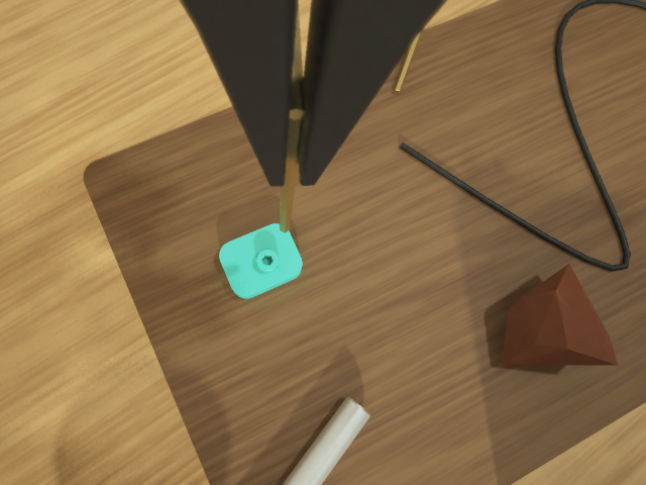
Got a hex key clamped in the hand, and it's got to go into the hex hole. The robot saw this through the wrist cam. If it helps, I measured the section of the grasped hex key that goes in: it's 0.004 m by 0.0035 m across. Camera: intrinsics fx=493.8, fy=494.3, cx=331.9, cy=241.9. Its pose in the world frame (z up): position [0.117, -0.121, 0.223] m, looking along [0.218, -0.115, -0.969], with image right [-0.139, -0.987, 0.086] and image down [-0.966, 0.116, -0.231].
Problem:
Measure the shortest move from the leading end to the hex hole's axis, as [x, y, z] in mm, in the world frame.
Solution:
[-1.4, 7.9, 0.0]
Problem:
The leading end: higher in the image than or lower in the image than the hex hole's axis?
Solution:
higher
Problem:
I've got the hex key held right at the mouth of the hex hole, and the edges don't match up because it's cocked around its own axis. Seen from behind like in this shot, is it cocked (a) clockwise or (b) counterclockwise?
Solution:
a
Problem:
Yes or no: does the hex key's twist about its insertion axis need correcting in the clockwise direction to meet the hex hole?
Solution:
No
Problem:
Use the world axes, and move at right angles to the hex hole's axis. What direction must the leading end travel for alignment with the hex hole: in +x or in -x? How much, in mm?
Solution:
-x, 1.4 mm
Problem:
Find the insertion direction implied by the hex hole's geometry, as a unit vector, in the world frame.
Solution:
[0.00, 0.00, -1.00]
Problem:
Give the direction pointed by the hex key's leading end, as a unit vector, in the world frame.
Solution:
[-0.02, 0.04, -1.00]
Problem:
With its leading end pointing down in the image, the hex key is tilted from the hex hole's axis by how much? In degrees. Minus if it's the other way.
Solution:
+1.7
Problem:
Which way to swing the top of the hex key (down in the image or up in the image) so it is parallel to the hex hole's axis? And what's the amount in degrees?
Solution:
down, 1.7°
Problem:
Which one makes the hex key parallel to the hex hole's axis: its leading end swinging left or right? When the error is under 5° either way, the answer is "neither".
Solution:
neither
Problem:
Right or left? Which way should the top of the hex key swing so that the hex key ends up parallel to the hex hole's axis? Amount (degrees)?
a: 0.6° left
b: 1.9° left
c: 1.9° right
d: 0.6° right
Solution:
b
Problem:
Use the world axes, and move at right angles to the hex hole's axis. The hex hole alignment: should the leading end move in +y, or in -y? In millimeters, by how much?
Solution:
+y, 7.9 mm
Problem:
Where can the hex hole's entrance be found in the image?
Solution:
x=267, y=259
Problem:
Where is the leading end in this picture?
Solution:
x=284, y=227
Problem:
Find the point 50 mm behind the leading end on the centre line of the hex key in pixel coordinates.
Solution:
x=289, y=170
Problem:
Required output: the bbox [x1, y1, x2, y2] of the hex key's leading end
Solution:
[279, 222, 289, 233]
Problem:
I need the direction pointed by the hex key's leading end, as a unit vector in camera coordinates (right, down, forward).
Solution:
[-0.12, 0.26, 0.96]
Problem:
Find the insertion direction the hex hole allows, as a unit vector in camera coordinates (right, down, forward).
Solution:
[-0.09, 0.23, 0.97]
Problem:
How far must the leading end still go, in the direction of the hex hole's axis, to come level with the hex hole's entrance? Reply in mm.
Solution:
Unclear from nearly end-on: about 25 to 47 mm. A look from the side would help.
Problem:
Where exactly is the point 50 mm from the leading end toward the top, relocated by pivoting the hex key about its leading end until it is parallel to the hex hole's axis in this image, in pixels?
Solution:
x=282, y=175
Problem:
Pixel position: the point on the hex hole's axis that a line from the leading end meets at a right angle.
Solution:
x=262, y=234
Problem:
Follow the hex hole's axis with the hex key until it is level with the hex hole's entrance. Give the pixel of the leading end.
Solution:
x=285, y=254
